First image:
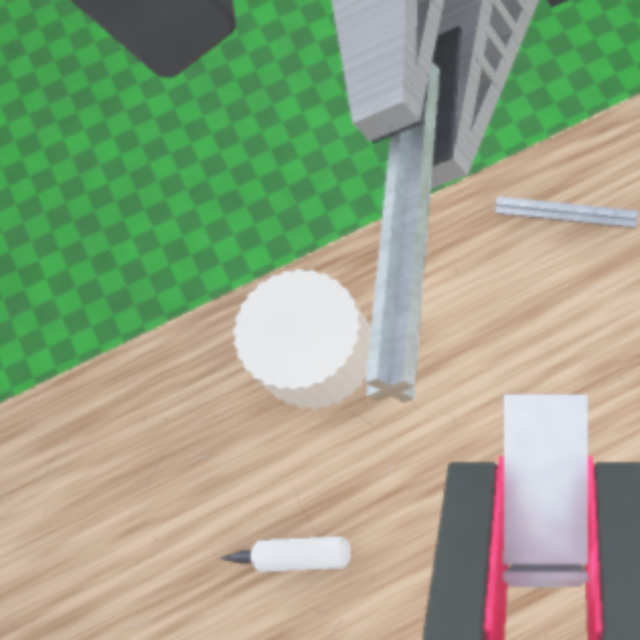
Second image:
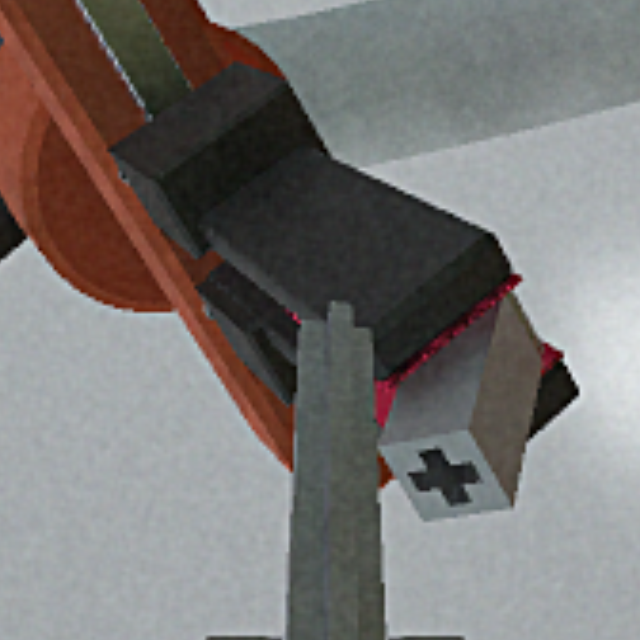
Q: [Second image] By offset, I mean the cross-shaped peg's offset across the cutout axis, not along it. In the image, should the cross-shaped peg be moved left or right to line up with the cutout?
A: Right

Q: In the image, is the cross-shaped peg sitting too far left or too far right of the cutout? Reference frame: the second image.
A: Left

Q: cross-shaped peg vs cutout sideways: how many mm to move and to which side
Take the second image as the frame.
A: 17.1 mm, right

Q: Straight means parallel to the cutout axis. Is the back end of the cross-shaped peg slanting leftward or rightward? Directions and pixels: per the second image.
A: It slants rightward.

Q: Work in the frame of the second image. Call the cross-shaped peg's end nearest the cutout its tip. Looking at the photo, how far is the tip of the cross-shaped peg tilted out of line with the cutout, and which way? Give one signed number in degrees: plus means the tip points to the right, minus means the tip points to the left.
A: -14°

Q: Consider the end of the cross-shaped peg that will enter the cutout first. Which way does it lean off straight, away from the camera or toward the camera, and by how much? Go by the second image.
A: Away from the camera, 12°

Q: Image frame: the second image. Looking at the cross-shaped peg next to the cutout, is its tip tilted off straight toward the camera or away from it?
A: Its tip is tilted off away from the camera.

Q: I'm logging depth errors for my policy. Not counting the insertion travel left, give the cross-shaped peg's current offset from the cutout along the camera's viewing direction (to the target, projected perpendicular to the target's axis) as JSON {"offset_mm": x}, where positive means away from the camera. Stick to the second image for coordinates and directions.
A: {"offset_mm": -16.5}

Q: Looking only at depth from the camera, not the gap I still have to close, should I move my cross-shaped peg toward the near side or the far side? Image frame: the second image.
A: Toward the far side.

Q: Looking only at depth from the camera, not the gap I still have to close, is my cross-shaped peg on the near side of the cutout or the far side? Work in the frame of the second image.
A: It's on the near side.

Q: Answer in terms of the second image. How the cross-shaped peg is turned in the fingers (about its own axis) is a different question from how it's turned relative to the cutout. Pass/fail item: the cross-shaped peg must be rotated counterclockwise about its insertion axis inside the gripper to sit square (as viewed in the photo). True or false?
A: True
